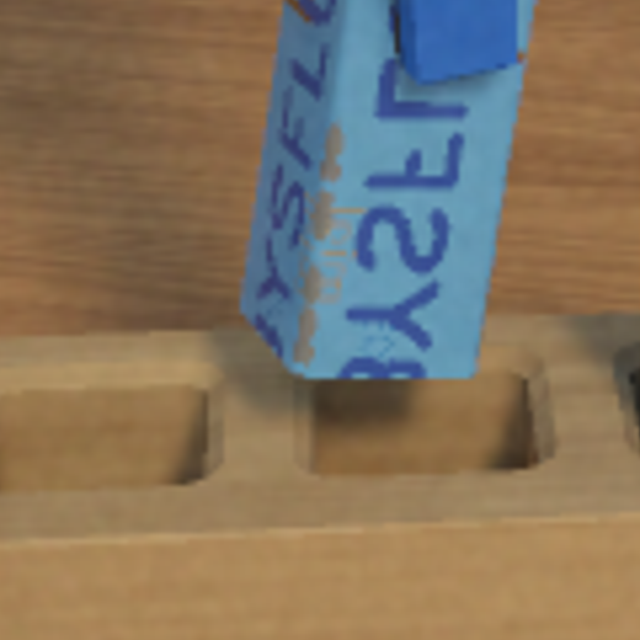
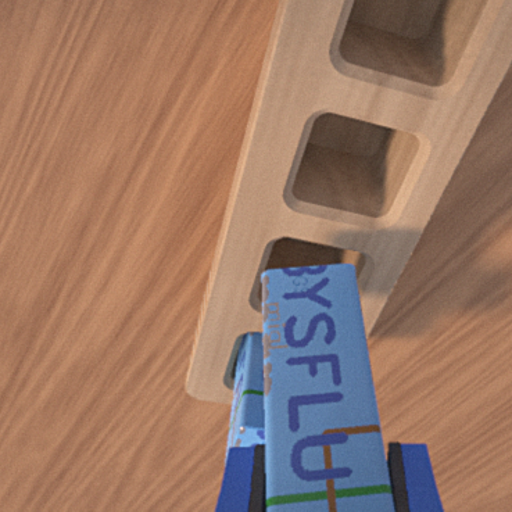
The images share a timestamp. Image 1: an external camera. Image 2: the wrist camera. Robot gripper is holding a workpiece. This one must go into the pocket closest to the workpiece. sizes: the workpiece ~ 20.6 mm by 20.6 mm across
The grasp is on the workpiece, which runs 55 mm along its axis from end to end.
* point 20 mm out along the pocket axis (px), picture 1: (418, 242)
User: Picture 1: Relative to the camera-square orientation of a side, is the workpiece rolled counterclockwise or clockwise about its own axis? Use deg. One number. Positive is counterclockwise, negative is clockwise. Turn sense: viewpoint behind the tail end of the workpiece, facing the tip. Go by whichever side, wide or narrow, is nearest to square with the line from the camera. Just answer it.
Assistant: 22
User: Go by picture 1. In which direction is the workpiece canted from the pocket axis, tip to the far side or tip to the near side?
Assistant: near side
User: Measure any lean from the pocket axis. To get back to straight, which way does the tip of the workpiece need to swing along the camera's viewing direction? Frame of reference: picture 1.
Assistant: Away from the camera
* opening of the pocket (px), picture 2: (310, 284)
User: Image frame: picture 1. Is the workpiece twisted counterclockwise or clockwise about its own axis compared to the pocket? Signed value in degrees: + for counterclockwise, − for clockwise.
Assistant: 18
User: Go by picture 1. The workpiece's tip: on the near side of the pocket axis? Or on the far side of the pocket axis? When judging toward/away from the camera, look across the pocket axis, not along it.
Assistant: near side
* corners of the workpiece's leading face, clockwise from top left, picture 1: (234, 307), (413, 309), (480, 380), (294, 380)
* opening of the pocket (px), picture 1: (422, 409)
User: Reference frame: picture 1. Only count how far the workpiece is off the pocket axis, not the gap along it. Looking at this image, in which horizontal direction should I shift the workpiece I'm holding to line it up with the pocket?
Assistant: To the right.
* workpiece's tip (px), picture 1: (356, 343)
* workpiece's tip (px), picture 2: (309, 291)
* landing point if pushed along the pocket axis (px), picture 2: (309, 262)
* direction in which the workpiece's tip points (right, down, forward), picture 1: [-0.15, 0.96, 0.22]
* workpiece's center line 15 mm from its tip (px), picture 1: (376, 210)
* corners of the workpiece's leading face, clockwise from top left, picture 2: (261, 269), (355, 261), (351, 310), (268, 317)
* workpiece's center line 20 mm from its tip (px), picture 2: (316, 373)
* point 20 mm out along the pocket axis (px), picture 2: (311, 348)
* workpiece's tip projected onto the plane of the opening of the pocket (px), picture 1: (358, 423)
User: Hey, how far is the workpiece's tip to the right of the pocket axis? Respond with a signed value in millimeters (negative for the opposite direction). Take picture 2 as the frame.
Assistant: -0.3
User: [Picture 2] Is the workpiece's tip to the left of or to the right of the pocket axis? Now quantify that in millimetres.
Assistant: left, 0.3 mm
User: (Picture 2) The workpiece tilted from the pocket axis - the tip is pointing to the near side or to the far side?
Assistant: near side
